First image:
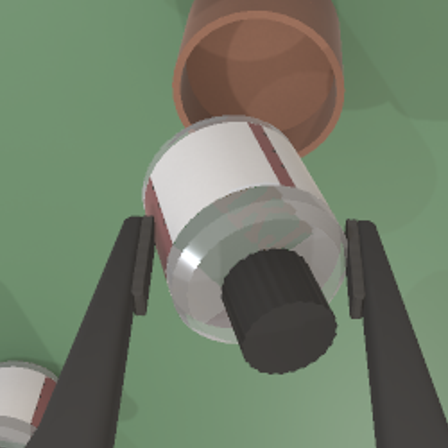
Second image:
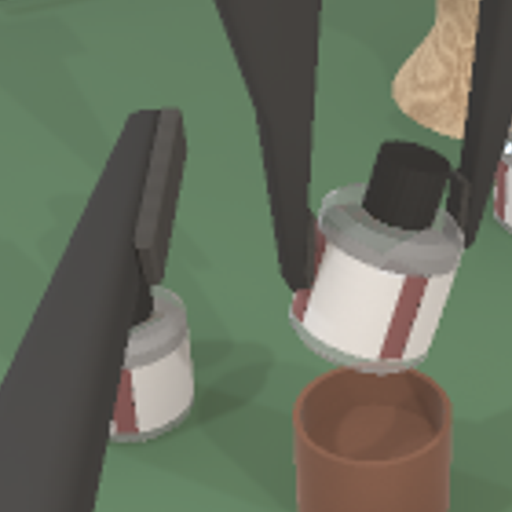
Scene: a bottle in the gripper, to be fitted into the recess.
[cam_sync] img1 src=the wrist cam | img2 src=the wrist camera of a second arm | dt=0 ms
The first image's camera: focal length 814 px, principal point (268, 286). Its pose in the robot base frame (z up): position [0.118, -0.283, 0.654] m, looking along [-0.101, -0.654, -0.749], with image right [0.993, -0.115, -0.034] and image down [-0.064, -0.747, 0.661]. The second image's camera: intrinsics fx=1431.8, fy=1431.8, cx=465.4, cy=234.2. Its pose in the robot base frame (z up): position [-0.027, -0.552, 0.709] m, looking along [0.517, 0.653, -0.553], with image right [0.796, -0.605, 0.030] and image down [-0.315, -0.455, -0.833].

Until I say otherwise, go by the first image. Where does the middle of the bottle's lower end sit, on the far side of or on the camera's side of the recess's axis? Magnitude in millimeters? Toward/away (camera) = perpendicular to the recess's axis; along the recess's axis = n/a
4.8 mm to the far side
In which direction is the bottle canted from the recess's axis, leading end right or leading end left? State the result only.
left
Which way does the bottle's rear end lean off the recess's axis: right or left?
right
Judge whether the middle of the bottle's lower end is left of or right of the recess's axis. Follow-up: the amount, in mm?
5.2 mm left
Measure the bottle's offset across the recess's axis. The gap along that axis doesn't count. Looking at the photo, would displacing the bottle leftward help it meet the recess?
No
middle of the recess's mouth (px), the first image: (258, 94)
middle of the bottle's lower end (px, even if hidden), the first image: (220, 181)
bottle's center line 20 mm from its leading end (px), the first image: (250, 250)
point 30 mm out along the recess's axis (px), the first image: (250, 180)
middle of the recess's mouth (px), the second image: (373, 411)
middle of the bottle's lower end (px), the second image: (356, 339)
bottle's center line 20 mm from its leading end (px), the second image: (384, 252)
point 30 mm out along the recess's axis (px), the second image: (372, 296)
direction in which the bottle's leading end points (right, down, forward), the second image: [-0.31, 0.87, 0.39]
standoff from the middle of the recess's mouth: 24.2 mm
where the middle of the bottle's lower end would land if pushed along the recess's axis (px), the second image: (357, 432)
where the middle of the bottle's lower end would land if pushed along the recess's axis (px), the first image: (229, 112)
